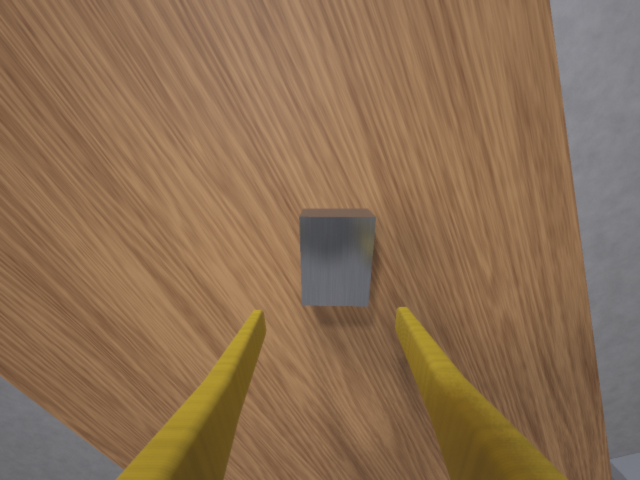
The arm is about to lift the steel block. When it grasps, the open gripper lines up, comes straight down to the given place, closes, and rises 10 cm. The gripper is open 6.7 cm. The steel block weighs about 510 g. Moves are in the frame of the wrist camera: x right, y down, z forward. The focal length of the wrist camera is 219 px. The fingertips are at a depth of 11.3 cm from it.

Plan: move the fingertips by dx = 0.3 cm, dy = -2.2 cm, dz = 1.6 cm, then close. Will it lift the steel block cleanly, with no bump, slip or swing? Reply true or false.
false

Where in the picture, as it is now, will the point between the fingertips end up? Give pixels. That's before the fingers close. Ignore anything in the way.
(334, 271)

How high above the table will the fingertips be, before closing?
3.4 cm
